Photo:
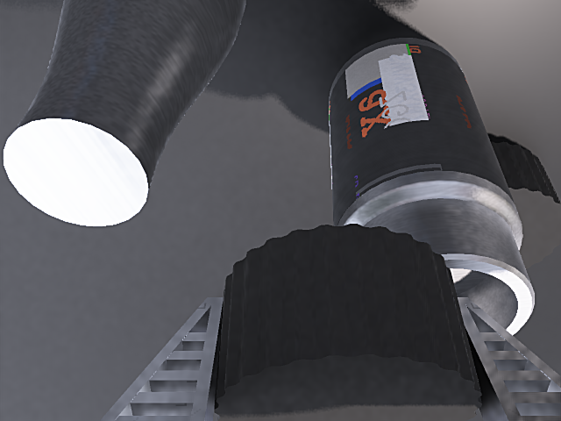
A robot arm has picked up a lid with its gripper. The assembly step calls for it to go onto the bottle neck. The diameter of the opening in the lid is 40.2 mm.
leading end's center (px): (336, 295)
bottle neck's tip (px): (440, 315)
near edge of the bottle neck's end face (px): (439, 260)
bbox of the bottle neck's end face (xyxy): [353, 259, 531, 360]
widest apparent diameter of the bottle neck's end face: 180 px
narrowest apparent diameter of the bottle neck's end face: 99 px
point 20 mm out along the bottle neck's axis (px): (458, 404)
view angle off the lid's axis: 58°
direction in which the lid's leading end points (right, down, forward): [0.00, -0.76, 0.66]
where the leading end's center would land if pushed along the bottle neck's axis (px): (336, 286)

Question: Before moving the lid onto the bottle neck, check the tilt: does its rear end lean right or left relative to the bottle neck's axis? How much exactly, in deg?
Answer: 1° right

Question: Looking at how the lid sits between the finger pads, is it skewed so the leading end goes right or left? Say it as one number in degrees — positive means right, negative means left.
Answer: 0

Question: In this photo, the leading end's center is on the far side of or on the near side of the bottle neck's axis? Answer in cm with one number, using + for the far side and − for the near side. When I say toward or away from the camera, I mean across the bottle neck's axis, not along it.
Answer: -1.38

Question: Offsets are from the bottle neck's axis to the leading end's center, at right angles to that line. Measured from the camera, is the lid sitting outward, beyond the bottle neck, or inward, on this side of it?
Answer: Inward

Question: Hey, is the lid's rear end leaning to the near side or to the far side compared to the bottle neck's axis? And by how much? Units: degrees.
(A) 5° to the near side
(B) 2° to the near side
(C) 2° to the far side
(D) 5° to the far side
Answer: D

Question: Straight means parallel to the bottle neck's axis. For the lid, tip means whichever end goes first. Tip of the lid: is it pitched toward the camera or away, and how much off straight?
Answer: Toward, 5°
